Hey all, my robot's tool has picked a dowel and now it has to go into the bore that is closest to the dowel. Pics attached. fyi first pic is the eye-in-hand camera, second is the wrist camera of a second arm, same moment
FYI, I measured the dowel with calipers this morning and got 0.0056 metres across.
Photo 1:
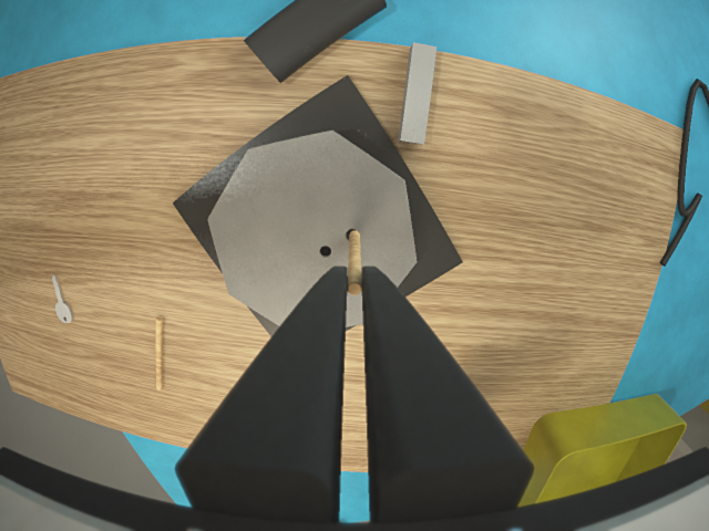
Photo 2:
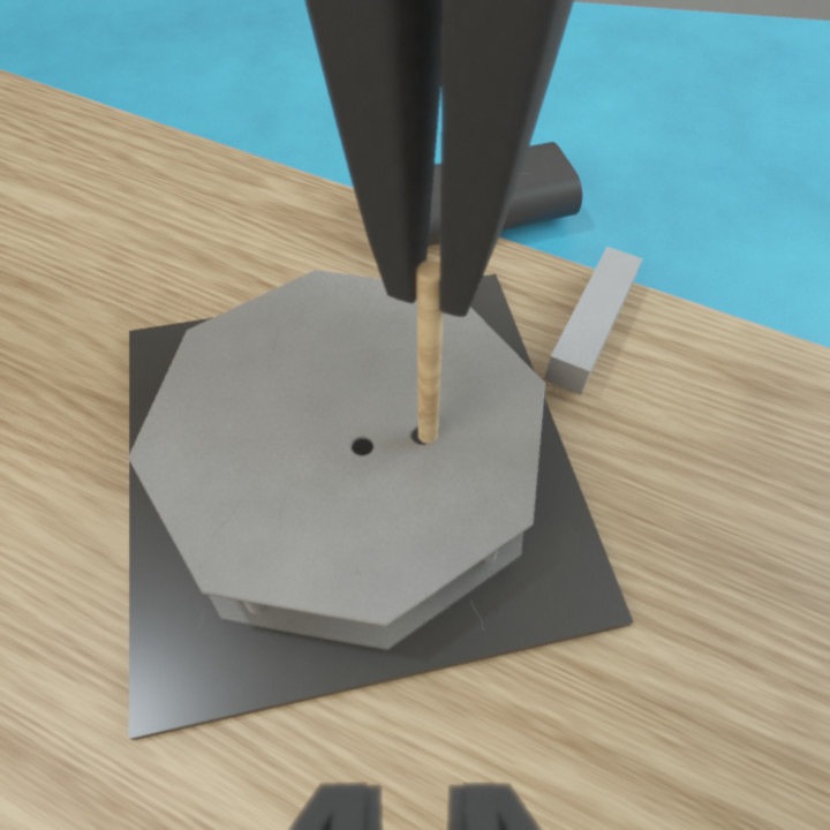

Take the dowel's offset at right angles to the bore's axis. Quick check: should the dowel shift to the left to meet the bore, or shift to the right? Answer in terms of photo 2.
It should shift to the left.
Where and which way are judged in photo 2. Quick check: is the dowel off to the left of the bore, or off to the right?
It's off to the right.
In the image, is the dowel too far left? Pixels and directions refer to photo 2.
No
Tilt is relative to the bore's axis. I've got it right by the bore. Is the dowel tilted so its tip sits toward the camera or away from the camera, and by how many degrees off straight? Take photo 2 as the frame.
Tip away from the camera, 3°
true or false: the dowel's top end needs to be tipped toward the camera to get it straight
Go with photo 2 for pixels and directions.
false
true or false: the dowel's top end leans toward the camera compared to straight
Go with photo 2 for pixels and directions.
true
